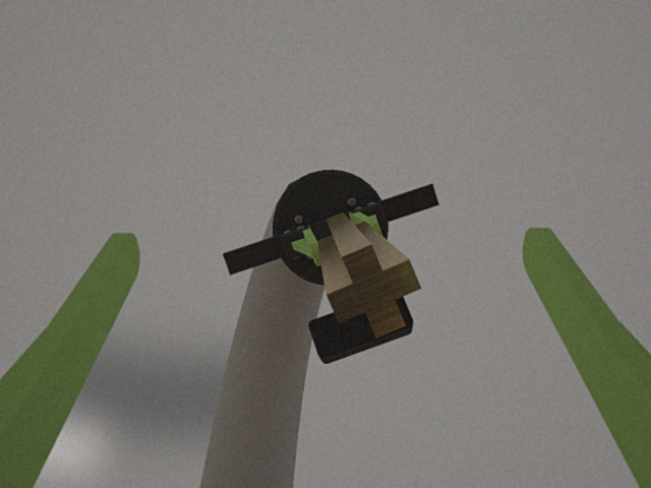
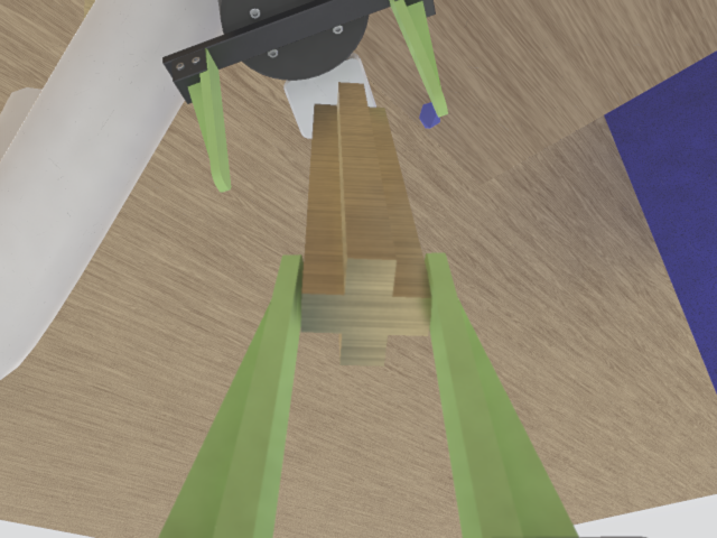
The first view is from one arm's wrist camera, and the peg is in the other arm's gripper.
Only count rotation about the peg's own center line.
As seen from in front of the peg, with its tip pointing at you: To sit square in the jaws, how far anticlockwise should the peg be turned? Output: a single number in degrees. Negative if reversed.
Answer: -5

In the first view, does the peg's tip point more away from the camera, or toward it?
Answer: toward
